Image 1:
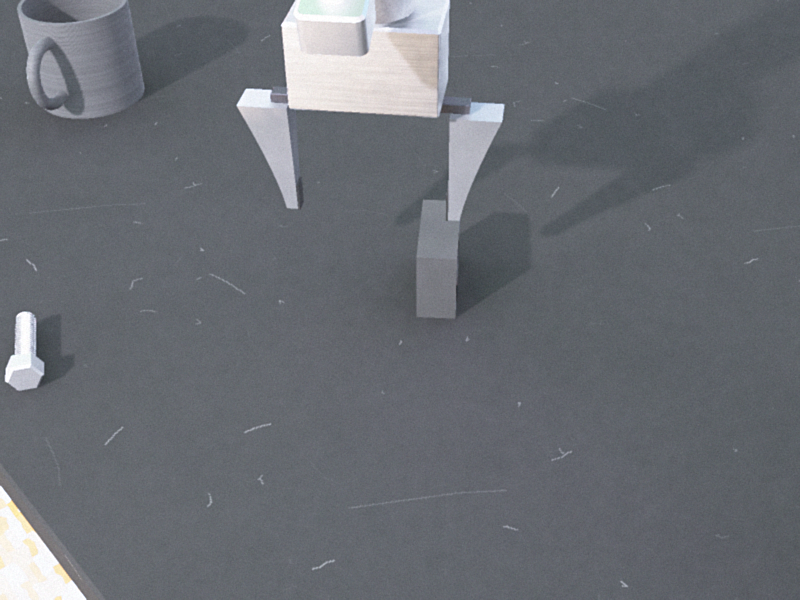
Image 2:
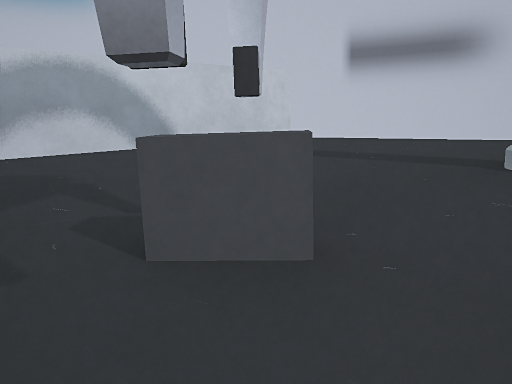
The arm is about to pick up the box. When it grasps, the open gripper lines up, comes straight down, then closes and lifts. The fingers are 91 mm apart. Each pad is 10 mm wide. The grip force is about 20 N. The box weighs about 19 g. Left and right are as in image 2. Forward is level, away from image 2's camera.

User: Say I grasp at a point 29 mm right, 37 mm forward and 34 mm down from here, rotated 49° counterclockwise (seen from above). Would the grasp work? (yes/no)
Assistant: no
